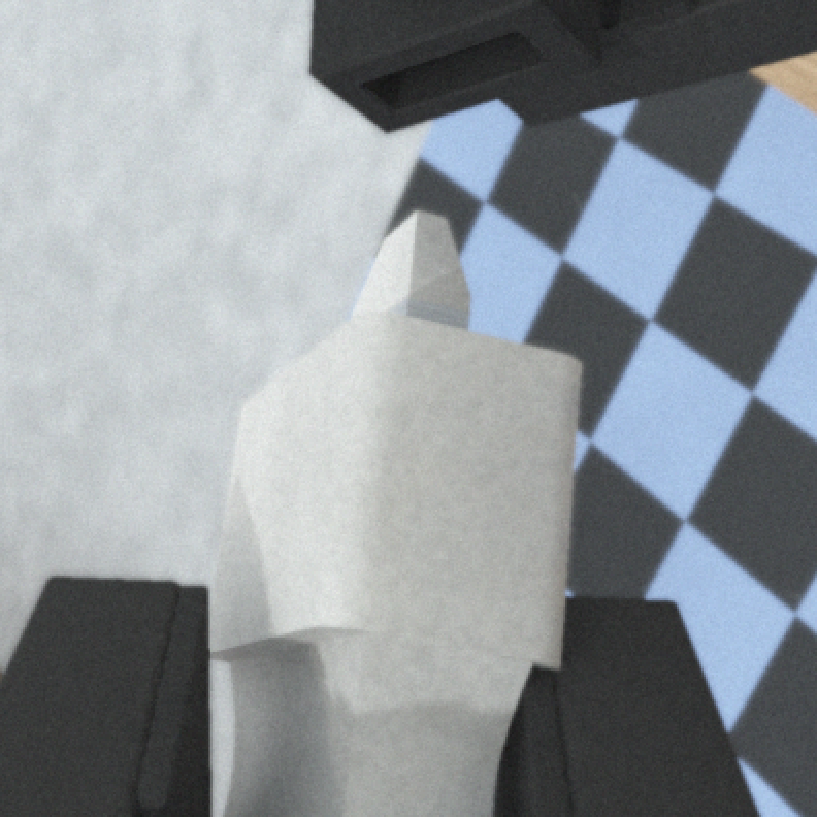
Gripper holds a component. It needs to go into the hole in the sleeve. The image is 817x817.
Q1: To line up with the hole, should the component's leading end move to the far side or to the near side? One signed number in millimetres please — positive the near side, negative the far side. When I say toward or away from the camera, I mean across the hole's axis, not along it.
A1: +1.8
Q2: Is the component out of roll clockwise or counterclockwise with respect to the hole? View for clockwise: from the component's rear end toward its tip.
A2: counterclockwise
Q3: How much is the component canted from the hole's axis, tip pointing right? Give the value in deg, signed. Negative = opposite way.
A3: +5
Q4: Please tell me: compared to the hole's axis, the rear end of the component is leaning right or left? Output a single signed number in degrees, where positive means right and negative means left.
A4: -5
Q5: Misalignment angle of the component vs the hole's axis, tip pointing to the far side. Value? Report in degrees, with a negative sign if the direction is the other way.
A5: -3
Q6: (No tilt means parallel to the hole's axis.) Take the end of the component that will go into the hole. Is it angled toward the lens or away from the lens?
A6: Toward the lens
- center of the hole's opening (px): (453, 74)
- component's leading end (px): (414, 229)
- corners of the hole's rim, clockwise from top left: (360, 85), (518, 32), (550, 63), (395, 113)
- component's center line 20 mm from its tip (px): (382, 497)
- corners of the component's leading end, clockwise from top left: (383, 240), (417, 210), (447, 217), (411, 247)
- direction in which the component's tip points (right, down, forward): [0.13, -0.92, 0.37]
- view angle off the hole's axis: 58°
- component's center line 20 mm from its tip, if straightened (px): (409, 495)
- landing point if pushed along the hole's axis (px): (417, 87)
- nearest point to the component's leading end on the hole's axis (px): (453, 218)
